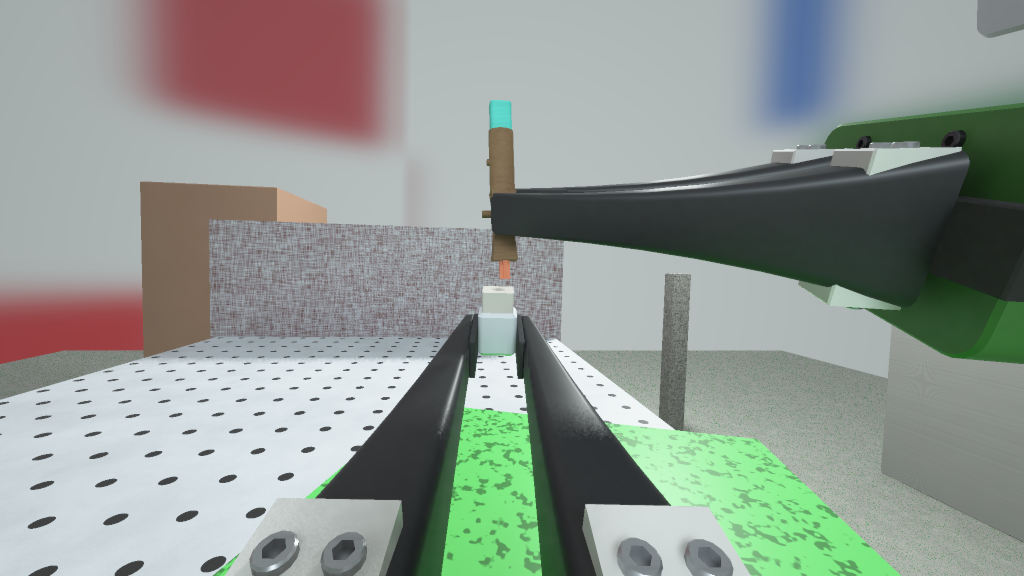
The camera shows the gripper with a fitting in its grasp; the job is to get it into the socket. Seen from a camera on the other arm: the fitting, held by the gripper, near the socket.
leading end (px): [504, 278]
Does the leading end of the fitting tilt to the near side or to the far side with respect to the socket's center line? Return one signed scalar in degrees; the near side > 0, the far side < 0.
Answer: 14
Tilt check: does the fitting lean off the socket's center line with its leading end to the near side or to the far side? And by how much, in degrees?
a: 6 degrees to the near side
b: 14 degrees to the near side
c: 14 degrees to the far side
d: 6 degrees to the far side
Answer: b
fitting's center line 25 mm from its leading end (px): [503, 214]
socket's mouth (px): [498, 289]
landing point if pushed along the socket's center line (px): [504, 290]
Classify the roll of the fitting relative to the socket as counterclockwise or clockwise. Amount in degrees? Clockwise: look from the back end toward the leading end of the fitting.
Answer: Can't tell exactly from this view: probably between 13 degrees clockwise and 33 degrees counterclockwise. I'd look again from closer, or from another side.
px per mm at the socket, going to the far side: 0.6
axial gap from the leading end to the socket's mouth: 4.8 mm
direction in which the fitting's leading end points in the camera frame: [0.03, 1.00, -0.04]
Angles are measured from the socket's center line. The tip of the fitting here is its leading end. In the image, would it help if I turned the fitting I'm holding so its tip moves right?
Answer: No
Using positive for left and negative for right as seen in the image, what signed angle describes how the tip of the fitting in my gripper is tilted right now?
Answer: -3°
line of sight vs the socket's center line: 77 degrees
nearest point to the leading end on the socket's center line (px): [498, 277]
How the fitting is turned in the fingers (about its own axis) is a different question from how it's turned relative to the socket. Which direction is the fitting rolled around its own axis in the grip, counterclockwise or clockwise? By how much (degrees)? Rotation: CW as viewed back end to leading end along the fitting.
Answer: Can't tell exactly from this view: somewhere between 5 degrees clockwise and 40 degrees counterclockwise. A closer look or another angle would help.
